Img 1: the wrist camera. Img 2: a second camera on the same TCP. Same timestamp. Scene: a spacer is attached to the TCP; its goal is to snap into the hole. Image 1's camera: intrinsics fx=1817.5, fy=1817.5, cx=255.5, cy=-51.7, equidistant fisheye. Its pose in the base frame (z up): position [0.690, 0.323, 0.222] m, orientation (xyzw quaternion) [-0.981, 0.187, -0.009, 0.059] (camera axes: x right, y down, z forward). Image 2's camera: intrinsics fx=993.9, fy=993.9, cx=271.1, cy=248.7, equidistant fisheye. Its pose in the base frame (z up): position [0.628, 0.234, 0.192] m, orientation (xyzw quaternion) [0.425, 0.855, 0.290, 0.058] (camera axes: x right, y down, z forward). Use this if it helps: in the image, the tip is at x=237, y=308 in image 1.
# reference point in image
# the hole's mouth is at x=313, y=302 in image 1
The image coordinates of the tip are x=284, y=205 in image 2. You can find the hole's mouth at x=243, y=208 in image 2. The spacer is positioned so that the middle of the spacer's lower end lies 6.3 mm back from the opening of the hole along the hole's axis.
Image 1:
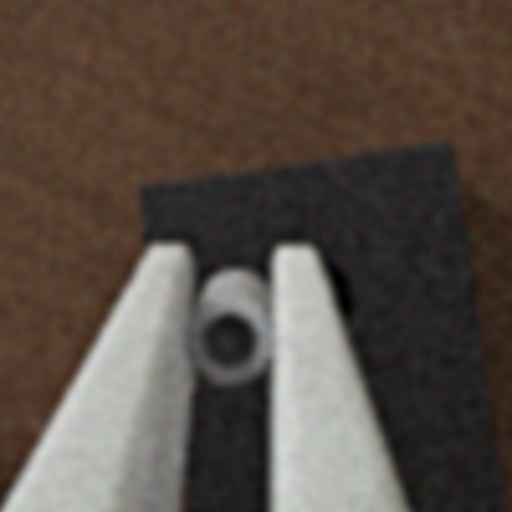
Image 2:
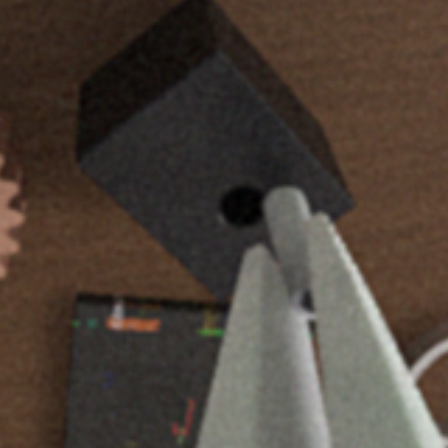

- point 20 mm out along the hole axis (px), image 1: x=319, y=319
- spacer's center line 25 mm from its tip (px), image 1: x=231, y=334
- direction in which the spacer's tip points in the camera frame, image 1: [0.01, 0.11, 0.99]
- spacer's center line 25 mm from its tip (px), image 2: x=309, y=283
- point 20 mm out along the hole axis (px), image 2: x=257, y=268
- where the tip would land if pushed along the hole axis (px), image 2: x=279, y=187
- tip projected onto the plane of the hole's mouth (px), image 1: x=237, y=303

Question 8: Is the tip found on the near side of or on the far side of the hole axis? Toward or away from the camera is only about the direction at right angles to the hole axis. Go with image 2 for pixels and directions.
near side

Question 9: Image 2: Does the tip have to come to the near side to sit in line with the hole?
no

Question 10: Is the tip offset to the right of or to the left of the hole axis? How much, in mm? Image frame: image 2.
right, 7.4 mm

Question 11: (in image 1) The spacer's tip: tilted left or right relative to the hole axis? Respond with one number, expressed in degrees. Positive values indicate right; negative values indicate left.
0.3
